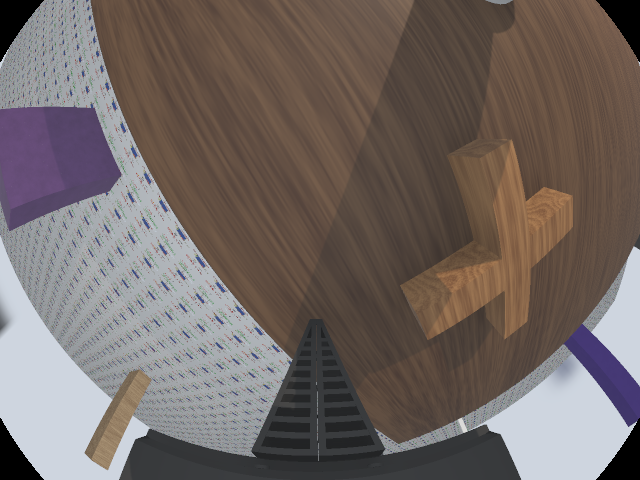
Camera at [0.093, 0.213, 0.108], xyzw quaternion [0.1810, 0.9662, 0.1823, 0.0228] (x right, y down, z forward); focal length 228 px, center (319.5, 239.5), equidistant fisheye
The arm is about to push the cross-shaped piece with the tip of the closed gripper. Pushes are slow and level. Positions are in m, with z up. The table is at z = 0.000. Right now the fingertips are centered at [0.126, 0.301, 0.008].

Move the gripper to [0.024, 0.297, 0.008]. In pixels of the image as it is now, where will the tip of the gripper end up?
[474, 262]

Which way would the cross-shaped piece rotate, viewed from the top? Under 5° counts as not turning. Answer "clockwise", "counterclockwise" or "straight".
straight

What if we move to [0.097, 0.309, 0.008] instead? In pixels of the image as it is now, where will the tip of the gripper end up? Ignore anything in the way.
[367, 323]
